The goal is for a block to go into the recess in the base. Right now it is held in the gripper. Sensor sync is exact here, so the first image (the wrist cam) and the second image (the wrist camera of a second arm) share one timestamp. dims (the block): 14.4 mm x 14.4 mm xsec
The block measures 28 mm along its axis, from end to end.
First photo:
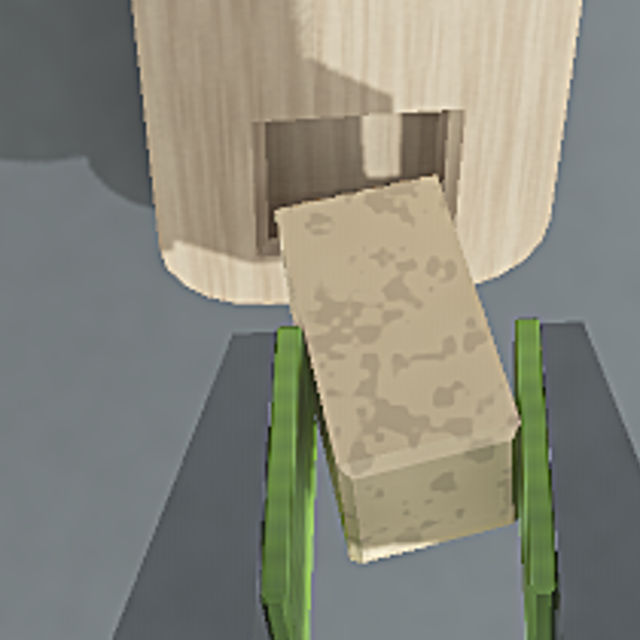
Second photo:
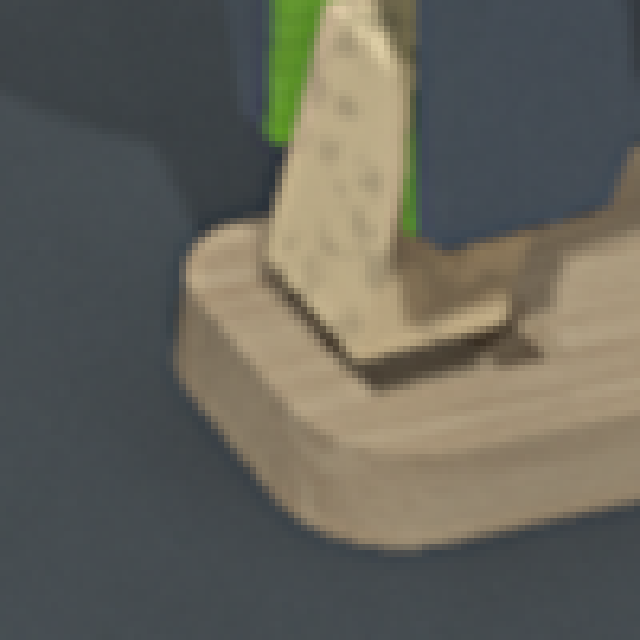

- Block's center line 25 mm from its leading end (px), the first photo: (427, 472)
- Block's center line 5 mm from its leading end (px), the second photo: (393, 251)
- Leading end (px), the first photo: (359, 237)
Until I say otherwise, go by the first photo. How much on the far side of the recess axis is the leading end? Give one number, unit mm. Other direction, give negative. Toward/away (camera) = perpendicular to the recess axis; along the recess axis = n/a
+3.9
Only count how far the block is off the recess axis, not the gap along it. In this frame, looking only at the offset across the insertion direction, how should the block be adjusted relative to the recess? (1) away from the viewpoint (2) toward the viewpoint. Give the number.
2
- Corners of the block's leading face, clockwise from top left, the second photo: (277, 267), (403, 237), (485, 327), (357, 360)
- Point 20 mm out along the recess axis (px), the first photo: (380, 372)
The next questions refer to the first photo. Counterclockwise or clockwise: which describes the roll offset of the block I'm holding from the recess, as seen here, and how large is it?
Counterclockwise, 5°.
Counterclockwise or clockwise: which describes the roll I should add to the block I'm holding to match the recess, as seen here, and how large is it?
Clockwise, 5°.
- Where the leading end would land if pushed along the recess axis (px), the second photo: (376, 323)
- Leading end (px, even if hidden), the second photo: (380, 297)
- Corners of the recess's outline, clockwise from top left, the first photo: (265, 130), (451, 119), (442, 235), (269, 248)
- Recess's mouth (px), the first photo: (357, 185)
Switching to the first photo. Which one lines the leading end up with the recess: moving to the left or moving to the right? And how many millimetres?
Right, 0.4 mm
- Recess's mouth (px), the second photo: (417, 315)
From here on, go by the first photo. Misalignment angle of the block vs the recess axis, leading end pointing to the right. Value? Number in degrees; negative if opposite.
-7
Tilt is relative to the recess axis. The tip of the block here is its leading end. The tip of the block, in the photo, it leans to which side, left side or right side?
left
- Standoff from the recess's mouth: 2.7 mm
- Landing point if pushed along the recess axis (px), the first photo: (357, 213)
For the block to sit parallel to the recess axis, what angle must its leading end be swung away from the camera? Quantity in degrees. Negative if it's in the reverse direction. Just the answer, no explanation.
-1
